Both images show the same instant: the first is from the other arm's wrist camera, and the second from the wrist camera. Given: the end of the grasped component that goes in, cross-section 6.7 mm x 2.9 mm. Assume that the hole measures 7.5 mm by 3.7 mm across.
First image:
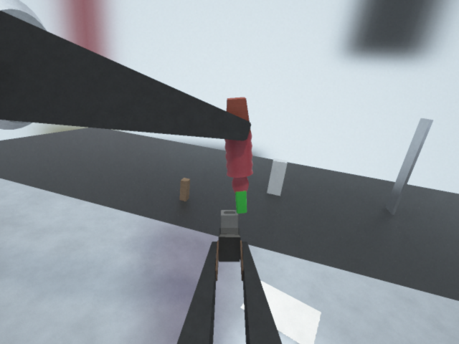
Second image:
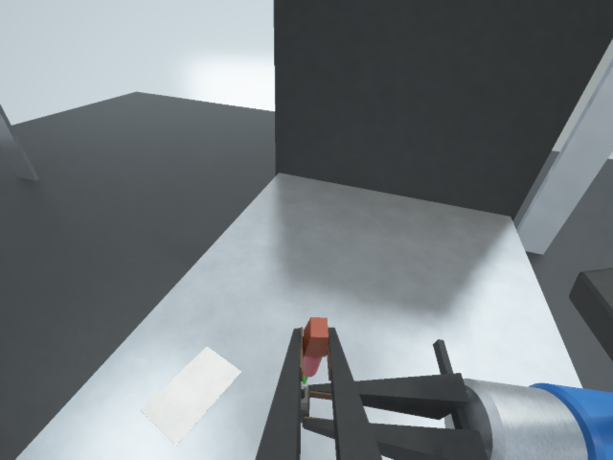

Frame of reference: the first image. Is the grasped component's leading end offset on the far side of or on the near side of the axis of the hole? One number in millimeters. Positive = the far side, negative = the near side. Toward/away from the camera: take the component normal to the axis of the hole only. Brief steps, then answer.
The first image: tip at (241, 212), hole at (229, 212)
The second image: tip at (304, 378), hole at (301, 392)
Let g be the gap along the axis, d the offset away from the first image's camera, and s the offset to the right in the first image
s ≈ 7.7 mm
In the first image it looks 0.4 mm out along the axis: 0.88 g + 0.48 d - 0.01 s = 0.4
In the second image it looks 1.0 mm across the axis (right is positive): -1.0 d + 0.06 s = 1.0
Solving: g = 0.8 mm, d = -0.5 mm
=> -0.5

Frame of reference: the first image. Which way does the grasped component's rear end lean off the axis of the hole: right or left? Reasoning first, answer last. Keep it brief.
Tip at (241, 212)
50 mm back along its center line: (238, 134)
If it were straight, that would be at (243, 132)
The difference has a component of 5.4 px left
At about 1.8 px/mm, that's 5.4 / 1.8 = 3.0 mm
Its rear end leans asin(3.0 / 50) = 3° that way, so its tip points right
=> Left
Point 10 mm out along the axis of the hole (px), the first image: (229, 198)
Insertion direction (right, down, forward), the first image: [0.00, 0.95, 0.32]
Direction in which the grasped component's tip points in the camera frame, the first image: [0.06, 0.91, 0.40]
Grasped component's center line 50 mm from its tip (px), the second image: (314, 344)
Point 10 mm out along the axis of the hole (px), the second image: (302, 385)
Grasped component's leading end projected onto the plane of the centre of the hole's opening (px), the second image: (304, 378)
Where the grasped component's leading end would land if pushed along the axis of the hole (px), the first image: (241, 213)

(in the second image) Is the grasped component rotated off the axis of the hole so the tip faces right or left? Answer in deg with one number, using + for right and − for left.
-5

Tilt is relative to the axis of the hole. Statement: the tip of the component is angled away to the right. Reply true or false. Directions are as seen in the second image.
false
